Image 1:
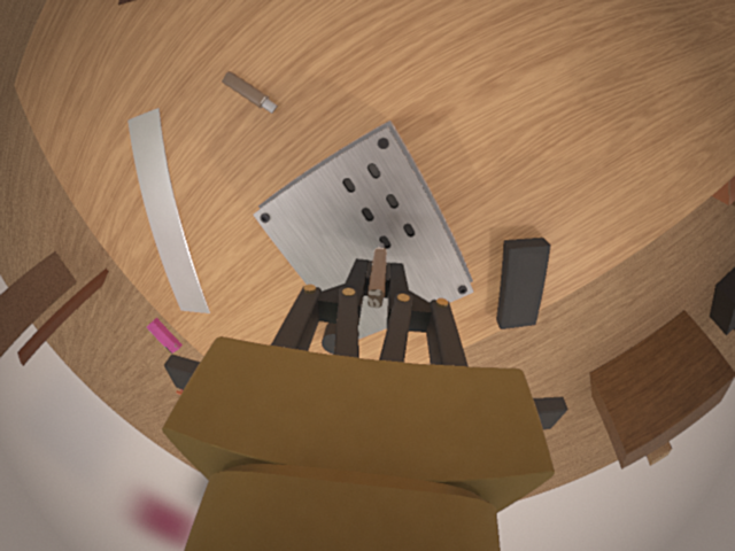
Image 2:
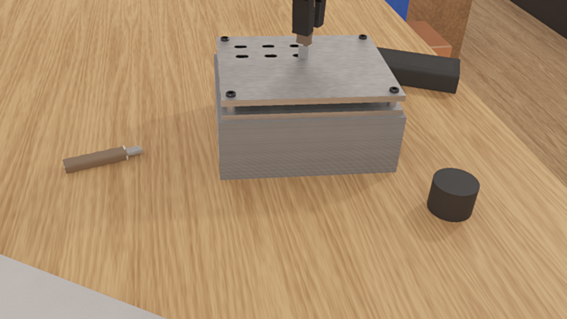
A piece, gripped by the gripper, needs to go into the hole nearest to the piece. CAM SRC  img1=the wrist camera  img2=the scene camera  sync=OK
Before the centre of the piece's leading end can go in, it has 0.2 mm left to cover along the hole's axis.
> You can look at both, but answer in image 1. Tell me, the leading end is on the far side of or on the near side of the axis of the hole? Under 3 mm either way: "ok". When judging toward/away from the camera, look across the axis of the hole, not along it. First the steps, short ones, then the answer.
Image 1: leading end at (380,248), hole at (385,242)
Image 2: leading end at (302,57), hole at (298,55)
Let g be the gap along the axis, d the offset away from image 1's camera, and s the offset to the right in image 1
s ≈ -2.0 mm
In image 1 it looks 3.4 mm out along the axis: 0.42 g + 0.91 d + 0.01 s = 3.4
In image 2 it looks -1.3 mm out along the axis: 0.91 g - 0.17 d + 0.38 s = -1.3
Solving: g = 0.1 mm, d = 3.7 mm
Answer: Far side
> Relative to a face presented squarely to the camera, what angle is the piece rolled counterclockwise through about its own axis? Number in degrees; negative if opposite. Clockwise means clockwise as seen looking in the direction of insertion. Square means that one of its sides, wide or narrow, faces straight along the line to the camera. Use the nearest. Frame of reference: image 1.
0
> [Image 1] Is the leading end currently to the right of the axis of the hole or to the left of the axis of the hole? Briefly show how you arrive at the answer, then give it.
Leading end at (380,248), hole at (385,242)
Gap along the axis ≈ 0.2 mm
Pushed straight in, it lands at (380,248)
Its miss has a component of 3.7 px left
Scale that way ≈ 1.87 px/mm
Offset = 3.7 / 1.87 = 2.0 mm
Answer: Left
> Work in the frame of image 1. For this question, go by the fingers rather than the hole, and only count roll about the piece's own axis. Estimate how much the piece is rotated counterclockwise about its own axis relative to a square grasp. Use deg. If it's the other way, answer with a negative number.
0
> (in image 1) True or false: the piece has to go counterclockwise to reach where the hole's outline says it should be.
True.
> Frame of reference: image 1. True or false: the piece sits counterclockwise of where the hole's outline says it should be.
False.
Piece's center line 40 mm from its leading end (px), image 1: (376,290)
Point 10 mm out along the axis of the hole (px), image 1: (384,250)
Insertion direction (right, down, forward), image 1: [0.08, -0.52, 0.85]
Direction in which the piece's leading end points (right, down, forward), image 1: [0.08, -0.52, 0.85]
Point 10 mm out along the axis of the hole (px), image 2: (299,40)
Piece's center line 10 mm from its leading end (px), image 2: (303,42)
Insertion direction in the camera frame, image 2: [-0.04, 0.81, 0.58]
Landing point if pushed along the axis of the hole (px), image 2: (302,57)
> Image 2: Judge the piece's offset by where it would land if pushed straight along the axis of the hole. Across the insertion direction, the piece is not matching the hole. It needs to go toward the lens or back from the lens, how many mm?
Back from the lens, 3.3 mm.
